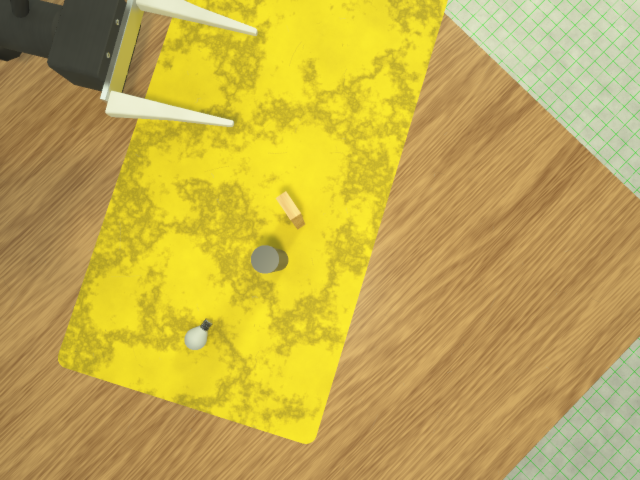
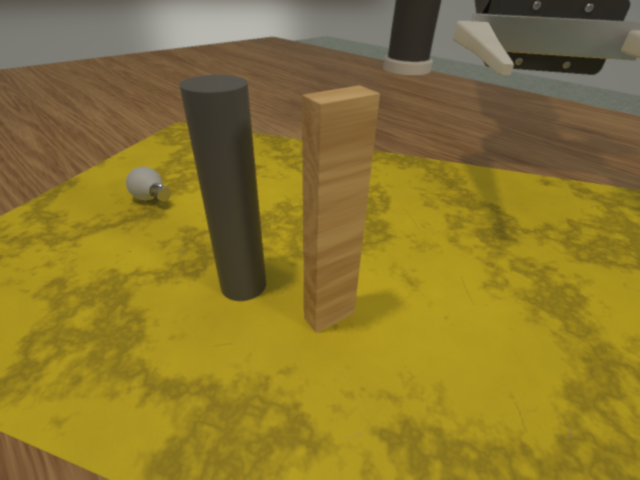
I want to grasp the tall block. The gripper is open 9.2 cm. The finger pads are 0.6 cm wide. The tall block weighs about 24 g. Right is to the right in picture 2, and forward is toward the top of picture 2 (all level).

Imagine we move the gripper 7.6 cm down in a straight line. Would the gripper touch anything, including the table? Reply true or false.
false
